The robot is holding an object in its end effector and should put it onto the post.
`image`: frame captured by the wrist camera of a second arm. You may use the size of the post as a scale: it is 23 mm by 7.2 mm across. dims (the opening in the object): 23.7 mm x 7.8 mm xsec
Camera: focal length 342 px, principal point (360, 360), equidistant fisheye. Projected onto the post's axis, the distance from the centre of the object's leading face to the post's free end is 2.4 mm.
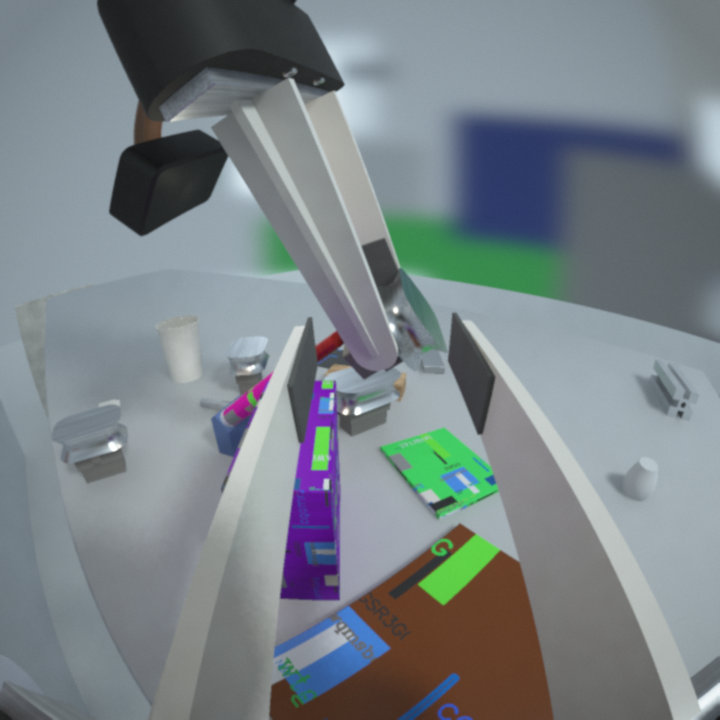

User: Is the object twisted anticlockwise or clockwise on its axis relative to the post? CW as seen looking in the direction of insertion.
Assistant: anticlockwise
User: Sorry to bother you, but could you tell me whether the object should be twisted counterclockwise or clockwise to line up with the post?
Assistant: Clockwise
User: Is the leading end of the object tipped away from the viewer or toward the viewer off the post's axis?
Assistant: toward
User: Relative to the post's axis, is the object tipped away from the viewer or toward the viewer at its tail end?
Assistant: away
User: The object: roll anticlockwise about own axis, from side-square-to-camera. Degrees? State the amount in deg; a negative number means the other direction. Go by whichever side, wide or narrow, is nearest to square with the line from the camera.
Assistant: 24
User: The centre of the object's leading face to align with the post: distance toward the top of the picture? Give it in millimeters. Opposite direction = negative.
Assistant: 10.1
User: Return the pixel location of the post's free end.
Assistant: (341, 336)
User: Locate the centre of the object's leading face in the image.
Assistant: (355, 350)
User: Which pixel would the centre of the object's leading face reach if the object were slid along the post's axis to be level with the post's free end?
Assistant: (351, 353)
